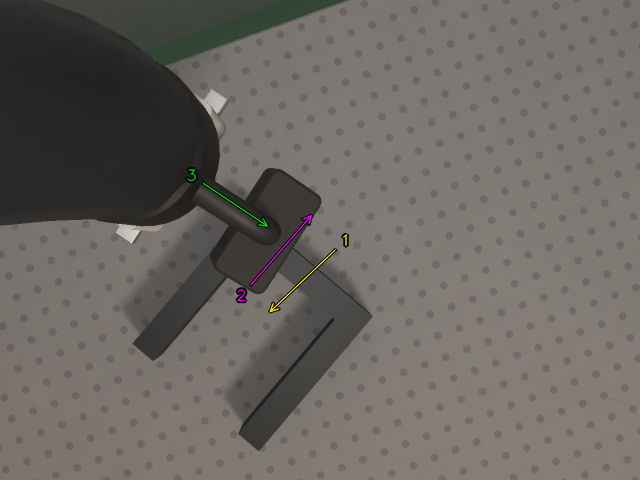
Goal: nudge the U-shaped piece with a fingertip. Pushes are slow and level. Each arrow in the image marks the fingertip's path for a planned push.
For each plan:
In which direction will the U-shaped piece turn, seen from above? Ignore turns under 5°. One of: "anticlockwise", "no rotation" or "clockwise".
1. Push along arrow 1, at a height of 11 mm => no rotation
